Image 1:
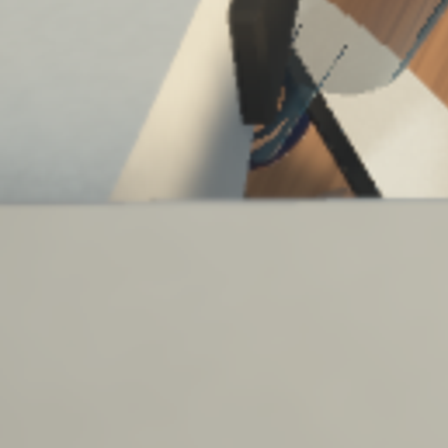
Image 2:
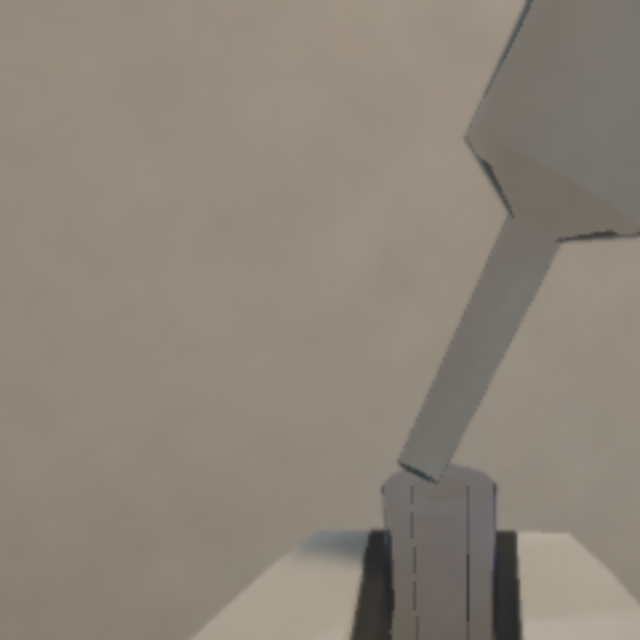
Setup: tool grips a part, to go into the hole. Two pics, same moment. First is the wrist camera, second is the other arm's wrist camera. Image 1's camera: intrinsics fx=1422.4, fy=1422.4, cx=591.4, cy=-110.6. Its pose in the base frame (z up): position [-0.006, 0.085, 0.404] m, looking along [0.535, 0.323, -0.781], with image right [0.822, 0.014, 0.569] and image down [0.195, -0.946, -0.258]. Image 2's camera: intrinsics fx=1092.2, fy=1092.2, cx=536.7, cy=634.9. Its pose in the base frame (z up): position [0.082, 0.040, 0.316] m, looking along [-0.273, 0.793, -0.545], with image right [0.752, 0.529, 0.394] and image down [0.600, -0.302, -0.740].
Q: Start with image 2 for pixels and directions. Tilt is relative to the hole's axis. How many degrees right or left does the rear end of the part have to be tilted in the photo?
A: 27.0° left.
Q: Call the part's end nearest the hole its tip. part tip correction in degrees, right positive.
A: 27.0
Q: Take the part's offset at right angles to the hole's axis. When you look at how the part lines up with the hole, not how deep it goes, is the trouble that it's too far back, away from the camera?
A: No
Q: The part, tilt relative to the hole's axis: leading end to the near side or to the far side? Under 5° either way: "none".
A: near side
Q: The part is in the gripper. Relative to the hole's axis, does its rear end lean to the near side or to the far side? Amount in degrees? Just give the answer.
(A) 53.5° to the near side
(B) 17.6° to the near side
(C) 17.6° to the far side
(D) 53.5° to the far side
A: C
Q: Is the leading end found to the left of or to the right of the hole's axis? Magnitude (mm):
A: left, 1.7 mm
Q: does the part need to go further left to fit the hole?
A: no
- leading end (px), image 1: [258, 144]
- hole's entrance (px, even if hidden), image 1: [244, 92]
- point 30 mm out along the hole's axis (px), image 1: [255, 91]
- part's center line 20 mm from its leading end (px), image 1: [323, 35]
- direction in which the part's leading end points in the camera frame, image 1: [-0.43, 0.58, 0.69]
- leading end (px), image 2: [417, 473]
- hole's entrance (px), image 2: [439, 488]
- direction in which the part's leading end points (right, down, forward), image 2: [-0.45, 0.87, 0.21]
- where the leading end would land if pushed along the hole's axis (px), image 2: [419, 515]
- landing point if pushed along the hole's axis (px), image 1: [257, 143]
